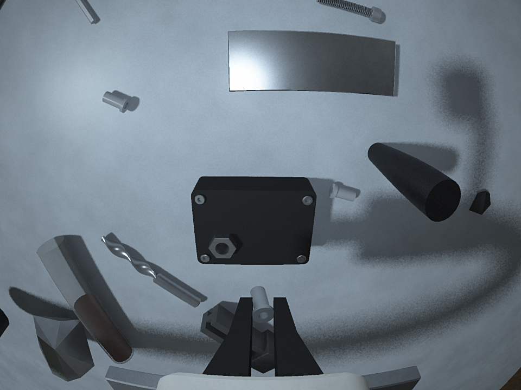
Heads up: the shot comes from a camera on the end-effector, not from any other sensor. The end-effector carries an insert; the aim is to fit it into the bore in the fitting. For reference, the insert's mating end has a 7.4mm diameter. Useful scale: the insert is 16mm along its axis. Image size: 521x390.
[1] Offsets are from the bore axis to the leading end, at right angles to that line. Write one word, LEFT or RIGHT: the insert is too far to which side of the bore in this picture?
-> RIGHT
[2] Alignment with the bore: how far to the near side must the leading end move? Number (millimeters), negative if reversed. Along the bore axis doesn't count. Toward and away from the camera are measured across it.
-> -3.9
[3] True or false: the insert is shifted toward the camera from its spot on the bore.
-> True
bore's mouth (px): [222, 248]
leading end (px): [257, 291]
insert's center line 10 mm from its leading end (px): [261, 305]
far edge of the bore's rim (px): [222, 254]
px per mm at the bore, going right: 1.6
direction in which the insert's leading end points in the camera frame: [-0.17, -0.38, 0.91]
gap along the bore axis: 40.3 mm
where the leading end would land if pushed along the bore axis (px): [256, 246]
